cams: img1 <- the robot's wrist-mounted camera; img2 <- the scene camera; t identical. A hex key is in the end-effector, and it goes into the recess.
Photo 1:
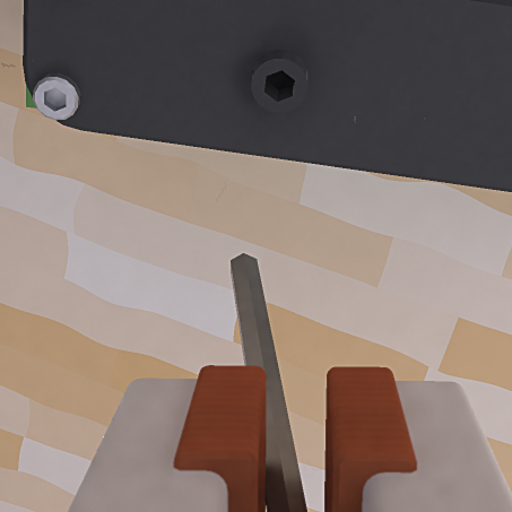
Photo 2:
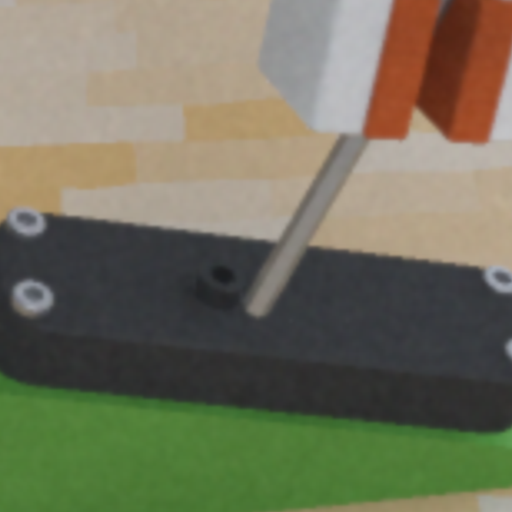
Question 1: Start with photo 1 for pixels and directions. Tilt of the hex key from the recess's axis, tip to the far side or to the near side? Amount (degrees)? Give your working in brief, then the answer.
If it were straight, the hex key would be seen about 29° from end-on
It's seen about 30° from end-on
Its rear end leans 30 - 29 = 1° to the far side, so its tip points to the near side
=> near side, 1°
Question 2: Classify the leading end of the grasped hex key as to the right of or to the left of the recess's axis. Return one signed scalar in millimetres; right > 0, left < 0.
-2.6
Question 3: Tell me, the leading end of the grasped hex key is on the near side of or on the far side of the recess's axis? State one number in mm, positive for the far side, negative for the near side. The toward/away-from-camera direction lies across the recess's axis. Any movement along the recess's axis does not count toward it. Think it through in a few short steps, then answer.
Photo 1: tip at (243, 265), recess at (279, 86)
Photo 2: tip at (254, 308), recess at (223, 275)
Let g be the gap along the axis, d the offset away from photo 1's camera, and s the offset to the right in photo 1
s ≈ -2.6 mm
In photo 1 it looks 25.5 mm out along the axis: 0.32 g + 0.95 d + 0.03 s = 25.5
In photo 2 it looks -3.2 mm out along the axis: 0.78 g - 0.58 d + 0.25 s = -3.2
Solving: g = 13.4 mm, d = 22.4 mm
=> 22.4
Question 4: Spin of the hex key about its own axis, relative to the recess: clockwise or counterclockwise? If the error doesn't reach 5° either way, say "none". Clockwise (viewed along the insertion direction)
counterclockwise
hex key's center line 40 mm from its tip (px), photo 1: (275, 449)
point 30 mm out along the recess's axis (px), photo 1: (273, 169)
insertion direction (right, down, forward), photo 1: [0.01, -0.49, 0.87]
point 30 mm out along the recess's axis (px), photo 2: (273, 137)
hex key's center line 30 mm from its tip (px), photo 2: (337, 168)
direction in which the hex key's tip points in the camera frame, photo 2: [-0.39, 0.74, 0.55]
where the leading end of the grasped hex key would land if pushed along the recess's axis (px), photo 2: (231, 370)
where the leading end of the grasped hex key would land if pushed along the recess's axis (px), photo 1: (248, 223)
